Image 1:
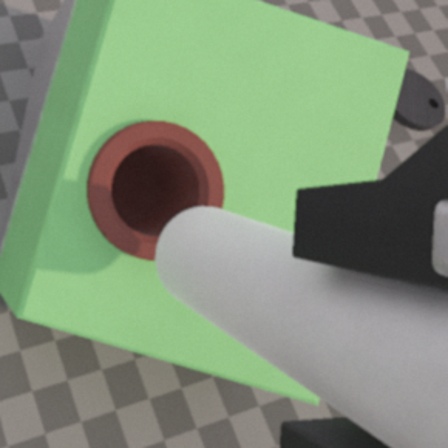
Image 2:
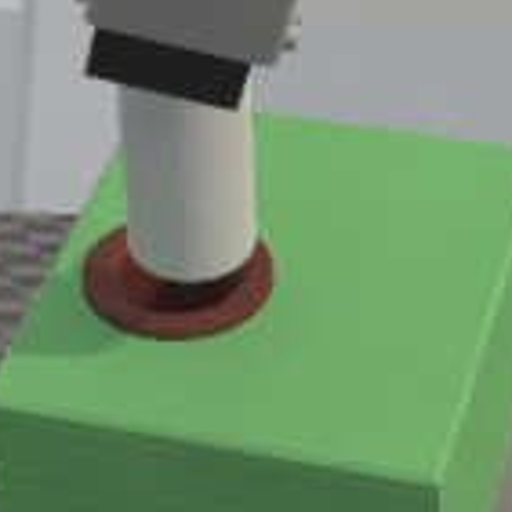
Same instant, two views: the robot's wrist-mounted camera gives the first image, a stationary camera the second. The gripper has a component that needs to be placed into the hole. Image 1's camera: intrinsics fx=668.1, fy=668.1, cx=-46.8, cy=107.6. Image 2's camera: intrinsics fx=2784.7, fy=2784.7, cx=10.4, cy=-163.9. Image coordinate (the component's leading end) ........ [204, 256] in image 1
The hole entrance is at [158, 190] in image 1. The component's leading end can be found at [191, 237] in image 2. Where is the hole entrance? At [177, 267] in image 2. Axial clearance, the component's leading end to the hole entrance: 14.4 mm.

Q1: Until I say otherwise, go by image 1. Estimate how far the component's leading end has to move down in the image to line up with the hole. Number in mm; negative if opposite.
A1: -10
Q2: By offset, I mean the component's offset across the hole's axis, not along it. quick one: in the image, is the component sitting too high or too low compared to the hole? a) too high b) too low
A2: b
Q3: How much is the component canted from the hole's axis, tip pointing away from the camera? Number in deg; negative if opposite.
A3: -1
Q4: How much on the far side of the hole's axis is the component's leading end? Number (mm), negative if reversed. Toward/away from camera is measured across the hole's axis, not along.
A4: 6
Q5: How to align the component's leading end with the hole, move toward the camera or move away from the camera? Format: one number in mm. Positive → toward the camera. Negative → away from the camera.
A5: 6
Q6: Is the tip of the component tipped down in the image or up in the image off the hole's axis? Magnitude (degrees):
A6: Up, 3°
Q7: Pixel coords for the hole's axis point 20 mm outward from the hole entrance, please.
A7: [202, 199]
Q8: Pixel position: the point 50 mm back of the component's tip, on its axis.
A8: [412, 360]
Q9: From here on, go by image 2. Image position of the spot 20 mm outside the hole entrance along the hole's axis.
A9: [169, 161]
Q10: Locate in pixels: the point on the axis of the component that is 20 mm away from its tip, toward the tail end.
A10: [185, 131]
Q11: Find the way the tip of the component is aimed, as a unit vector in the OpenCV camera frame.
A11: [0.08, 0.84, 0.54]
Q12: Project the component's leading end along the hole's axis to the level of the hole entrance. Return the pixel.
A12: [196, 314]
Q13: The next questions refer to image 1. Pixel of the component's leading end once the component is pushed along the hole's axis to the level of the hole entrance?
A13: [172, 244]
